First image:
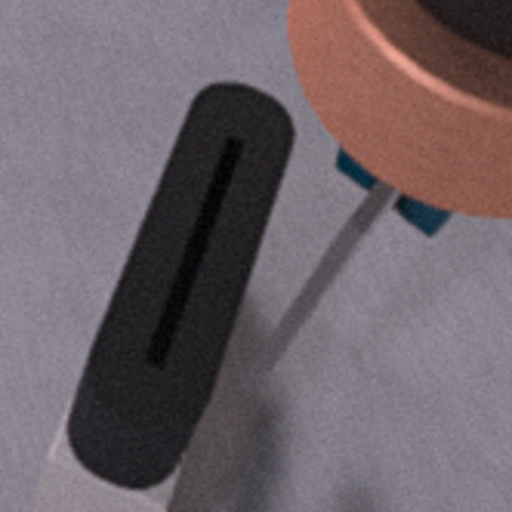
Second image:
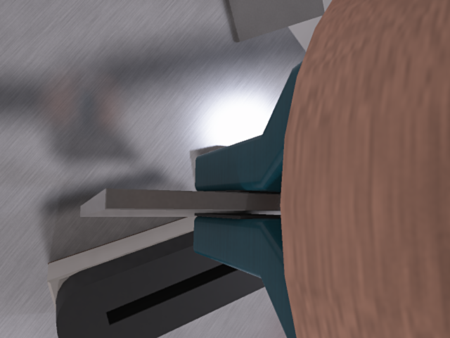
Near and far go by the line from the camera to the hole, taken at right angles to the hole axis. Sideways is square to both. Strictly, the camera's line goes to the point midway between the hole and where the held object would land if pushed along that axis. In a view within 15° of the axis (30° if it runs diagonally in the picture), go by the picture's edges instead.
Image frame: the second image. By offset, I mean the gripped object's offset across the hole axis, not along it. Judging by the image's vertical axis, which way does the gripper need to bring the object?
Down
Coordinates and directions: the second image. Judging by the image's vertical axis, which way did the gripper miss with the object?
Up
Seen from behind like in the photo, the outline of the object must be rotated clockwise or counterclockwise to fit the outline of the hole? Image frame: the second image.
counterclockwise
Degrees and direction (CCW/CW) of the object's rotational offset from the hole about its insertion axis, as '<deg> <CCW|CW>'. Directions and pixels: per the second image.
17.6 CW
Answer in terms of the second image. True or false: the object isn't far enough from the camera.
True
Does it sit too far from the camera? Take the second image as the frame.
No.
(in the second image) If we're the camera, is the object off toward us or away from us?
toward us
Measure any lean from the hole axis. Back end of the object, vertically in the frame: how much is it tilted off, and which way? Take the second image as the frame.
2.8°, up
